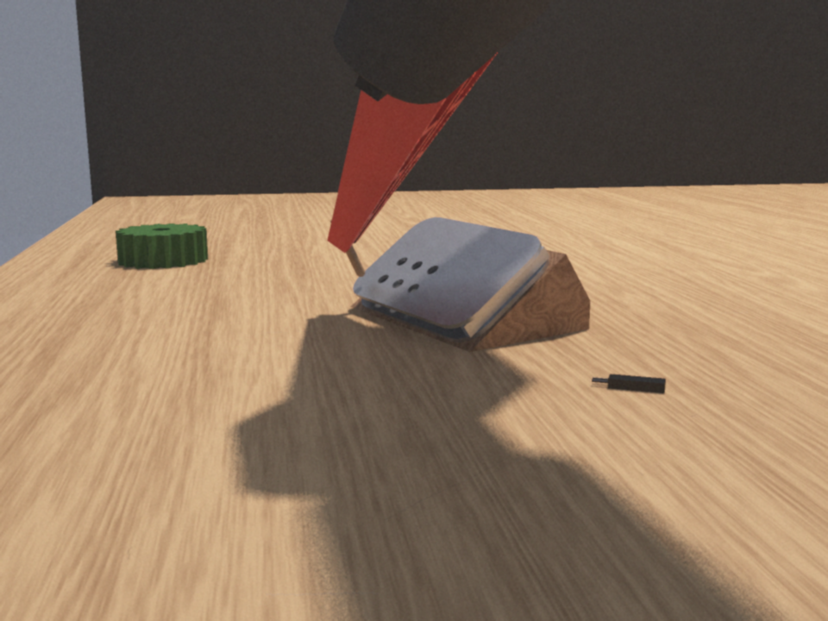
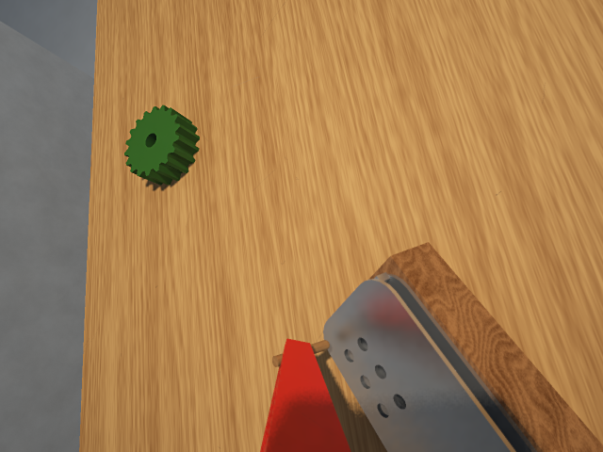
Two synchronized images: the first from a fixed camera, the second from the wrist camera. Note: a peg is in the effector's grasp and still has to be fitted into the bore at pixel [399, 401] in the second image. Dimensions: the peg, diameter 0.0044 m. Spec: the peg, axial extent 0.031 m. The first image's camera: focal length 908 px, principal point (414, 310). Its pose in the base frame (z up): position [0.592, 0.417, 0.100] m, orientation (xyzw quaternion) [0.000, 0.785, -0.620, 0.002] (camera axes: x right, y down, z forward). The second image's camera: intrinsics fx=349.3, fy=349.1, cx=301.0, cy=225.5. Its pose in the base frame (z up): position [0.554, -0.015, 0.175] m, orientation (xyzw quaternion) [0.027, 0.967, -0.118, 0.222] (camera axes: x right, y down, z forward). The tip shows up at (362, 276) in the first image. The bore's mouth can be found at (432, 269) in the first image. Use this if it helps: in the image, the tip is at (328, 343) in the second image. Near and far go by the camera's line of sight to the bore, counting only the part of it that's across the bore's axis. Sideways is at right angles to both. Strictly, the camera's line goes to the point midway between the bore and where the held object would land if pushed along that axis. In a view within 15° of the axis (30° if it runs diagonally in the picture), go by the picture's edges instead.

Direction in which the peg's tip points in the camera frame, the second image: [0.75, -0.01, 0.66]
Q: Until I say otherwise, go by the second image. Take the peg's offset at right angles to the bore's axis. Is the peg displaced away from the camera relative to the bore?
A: Yes
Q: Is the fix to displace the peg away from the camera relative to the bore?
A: No
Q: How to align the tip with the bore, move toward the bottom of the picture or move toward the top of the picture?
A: Down
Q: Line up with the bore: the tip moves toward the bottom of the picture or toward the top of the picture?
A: Down
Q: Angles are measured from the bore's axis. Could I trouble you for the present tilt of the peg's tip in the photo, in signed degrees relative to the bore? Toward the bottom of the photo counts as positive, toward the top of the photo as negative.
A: +5°
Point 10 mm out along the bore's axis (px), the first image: (421, 252)
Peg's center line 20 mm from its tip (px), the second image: (295, 354)
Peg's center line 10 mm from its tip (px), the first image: (353, 258)
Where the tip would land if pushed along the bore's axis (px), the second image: (333, 341)
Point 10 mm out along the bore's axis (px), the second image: (383, 414)
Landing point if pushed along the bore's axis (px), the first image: (366, 281)
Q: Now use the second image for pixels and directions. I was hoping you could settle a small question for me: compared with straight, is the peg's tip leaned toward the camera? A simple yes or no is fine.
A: No
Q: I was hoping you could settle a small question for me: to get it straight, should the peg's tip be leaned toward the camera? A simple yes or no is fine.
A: Yes
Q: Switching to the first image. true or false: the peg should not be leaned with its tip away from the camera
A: false
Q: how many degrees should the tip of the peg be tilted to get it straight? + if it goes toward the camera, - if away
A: -8°
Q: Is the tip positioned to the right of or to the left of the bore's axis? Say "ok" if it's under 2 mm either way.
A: Left
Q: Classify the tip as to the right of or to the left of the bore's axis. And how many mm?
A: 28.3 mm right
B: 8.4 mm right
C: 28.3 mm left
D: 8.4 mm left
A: C
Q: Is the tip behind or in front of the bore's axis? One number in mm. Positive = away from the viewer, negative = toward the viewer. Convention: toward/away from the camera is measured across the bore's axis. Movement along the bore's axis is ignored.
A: 26.0
